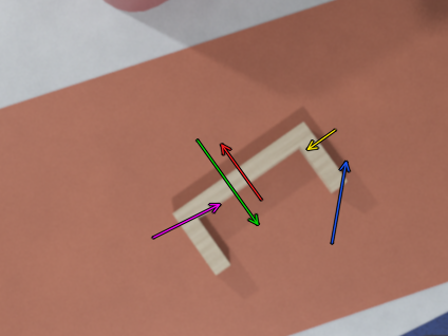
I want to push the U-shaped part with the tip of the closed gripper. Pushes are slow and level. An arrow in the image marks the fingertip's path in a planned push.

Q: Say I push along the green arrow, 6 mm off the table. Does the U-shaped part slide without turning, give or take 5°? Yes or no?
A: No
